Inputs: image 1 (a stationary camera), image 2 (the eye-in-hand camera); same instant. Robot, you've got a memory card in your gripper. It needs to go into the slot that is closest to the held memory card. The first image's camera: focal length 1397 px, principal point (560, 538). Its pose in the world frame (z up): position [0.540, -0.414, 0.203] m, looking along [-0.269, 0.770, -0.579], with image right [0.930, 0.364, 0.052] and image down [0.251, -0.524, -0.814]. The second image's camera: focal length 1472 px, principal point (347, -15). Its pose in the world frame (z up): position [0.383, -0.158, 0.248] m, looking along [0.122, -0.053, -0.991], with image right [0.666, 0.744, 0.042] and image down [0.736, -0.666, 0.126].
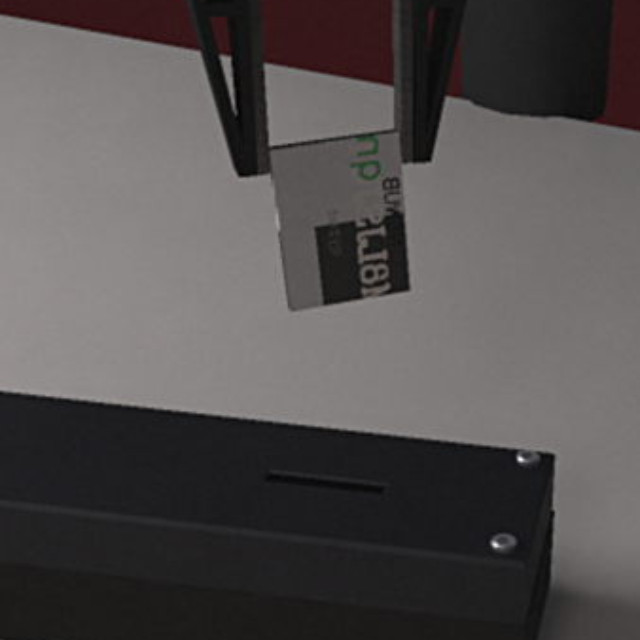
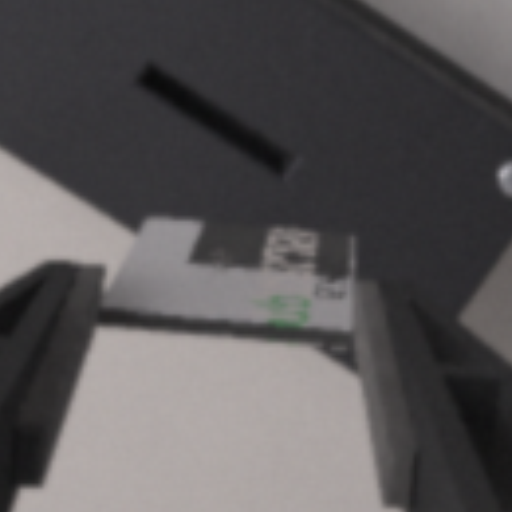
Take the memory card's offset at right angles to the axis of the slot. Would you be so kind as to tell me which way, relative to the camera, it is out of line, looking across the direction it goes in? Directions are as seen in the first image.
Toward the camera
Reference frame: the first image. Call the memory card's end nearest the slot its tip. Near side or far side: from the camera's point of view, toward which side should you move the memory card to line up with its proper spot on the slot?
Far side
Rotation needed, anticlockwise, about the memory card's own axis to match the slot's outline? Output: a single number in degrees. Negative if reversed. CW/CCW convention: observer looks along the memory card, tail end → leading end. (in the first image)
-29.3
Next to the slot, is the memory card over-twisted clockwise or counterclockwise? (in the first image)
counterclockwise
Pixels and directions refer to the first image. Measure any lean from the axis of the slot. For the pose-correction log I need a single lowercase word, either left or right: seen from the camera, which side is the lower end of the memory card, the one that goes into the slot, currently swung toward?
right
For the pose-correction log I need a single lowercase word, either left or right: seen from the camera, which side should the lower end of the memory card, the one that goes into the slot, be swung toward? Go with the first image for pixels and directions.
left
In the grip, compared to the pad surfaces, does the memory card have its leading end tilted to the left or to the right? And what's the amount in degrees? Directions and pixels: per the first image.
3.9° right
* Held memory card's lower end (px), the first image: (350, 299)
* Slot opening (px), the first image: (325, 481)
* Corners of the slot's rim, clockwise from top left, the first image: (270, 470), (385, 484), (382, 492), (265, 479)
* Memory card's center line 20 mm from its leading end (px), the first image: (340, 202)
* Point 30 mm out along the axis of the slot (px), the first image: (318, 356)
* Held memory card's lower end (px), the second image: (250, 234)
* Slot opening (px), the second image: (217, 121)
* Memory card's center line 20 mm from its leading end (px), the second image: (235, 288)
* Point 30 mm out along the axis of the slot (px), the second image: (206, 173)
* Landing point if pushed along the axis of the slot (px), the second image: (257, 146)
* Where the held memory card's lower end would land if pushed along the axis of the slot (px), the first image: (357, 485)
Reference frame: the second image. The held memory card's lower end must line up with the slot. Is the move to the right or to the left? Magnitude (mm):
5.7 mm left
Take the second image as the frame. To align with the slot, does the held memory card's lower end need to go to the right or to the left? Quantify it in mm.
5.7 mm left
